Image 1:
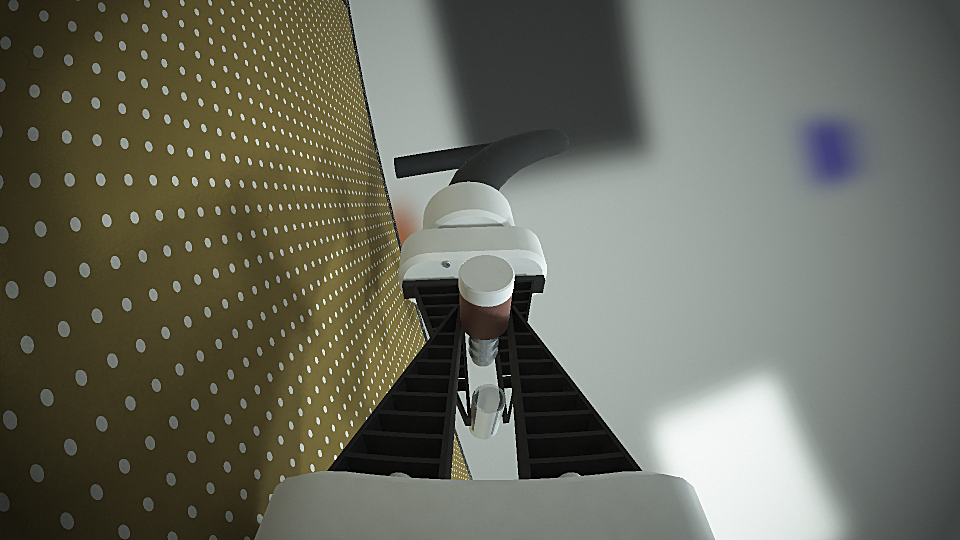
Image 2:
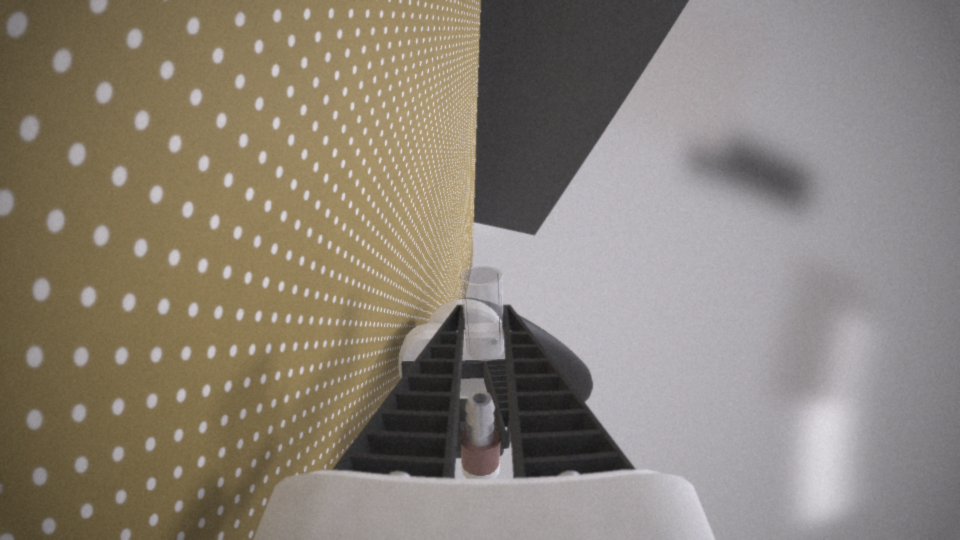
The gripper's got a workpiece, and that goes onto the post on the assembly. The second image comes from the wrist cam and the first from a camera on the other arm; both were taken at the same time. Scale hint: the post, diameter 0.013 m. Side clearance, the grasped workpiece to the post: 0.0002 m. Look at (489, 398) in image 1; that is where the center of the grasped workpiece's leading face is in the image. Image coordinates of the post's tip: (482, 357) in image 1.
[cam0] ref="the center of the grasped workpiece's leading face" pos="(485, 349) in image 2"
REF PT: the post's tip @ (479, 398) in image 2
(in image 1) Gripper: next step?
Swing the workpiece's back end 3 deg right, pivoting on its leading end. Move the workpiece 4.2 mm left and 11.8 mm away from the camera. Then push it straight on.
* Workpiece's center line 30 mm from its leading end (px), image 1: (484, 421)
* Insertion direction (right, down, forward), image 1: [0.03, -0.72, -0.69]
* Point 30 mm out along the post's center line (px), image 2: (479, 343)
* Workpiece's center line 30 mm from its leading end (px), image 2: (481, 289)
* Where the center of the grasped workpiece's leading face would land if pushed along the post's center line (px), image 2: (485, 379)
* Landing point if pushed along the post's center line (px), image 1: (490, 380)
